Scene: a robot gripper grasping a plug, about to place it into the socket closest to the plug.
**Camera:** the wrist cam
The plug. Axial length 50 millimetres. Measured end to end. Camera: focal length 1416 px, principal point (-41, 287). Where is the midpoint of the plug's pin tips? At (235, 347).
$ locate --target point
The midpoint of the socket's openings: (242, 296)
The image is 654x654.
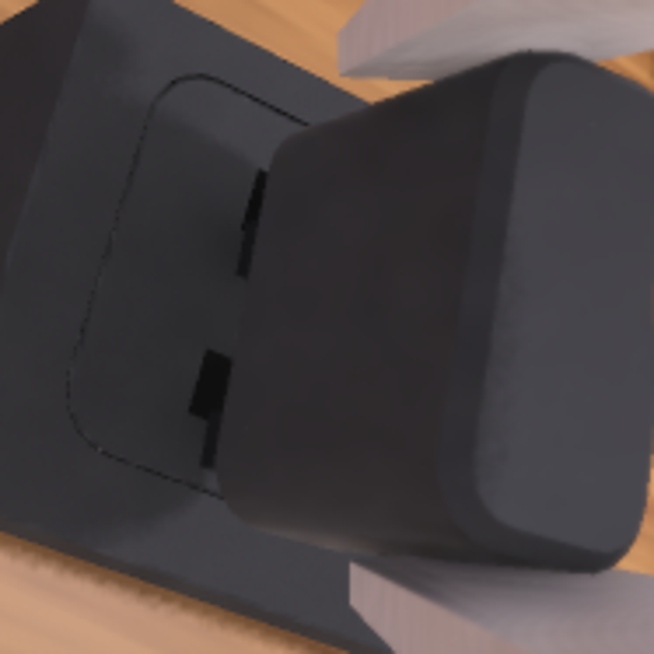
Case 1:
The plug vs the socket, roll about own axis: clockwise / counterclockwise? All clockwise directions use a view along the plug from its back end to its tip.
counterclockwise
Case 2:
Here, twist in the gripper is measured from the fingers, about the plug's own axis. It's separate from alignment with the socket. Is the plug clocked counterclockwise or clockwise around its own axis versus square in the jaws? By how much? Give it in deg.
17° clockwise
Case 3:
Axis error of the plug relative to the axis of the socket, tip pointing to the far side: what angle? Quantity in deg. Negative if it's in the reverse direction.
0
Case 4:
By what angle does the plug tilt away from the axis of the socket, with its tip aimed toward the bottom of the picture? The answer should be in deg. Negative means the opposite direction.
2
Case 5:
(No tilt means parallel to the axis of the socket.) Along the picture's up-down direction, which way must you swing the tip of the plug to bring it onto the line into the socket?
Upward
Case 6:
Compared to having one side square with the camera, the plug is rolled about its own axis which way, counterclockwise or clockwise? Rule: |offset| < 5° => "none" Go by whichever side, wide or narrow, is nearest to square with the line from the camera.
clockwise
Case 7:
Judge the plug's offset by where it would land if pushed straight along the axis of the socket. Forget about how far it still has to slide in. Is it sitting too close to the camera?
Yes
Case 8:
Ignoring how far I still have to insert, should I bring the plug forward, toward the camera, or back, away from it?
I should bring it back.
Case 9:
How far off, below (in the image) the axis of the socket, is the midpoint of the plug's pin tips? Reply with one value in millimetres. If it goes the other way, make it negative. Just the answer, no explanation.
5.7
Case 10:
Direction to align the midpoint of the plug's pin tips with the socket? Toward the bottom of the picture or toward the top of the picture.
up
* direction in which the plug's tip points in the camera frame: [-0.37, 0.11, 0.92]
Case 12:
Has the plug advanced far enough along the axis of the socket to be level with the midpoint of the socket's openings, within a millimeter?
yes
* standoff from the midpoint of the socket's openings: 0.7 mm
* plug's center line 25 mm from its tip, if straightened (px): (381, 340)
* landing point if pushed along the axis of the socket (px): (232, 347)
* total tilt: 2°
